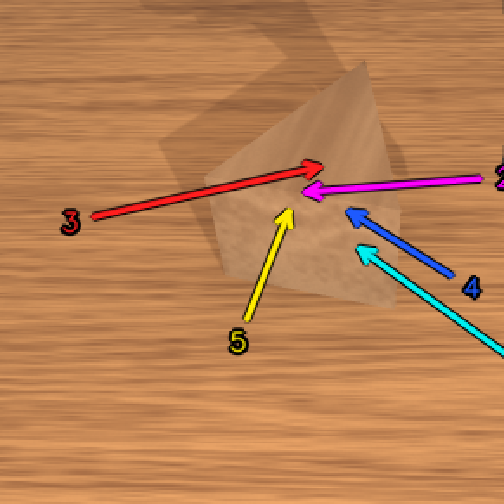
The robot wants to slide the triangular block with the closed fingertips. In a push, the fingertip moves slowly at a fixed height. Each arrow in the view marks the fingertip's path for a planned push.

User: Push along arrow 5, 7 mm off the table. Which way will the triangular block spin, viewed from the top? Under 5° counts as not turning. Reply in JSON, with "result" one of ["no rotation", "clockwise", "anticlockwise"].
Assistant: {"result": "clockwise"}
